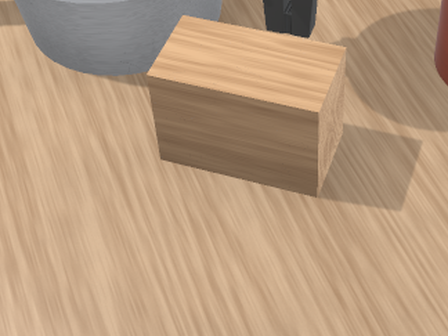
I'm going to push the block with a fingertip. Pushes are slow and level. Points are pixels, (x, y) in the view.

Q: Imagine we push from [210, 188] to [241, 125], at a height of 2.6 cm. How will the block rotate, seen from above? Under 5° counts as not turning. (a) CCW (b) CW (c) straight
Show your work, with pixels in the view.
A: In the view, it goes mostly up.
The center of mass is at [249, 105]. Projected to the push's height, it's at [249, 110].
The push's line passes through the center of mass.
Pushing up, through the center of mass, slides it with almost no turn.
Answer: c
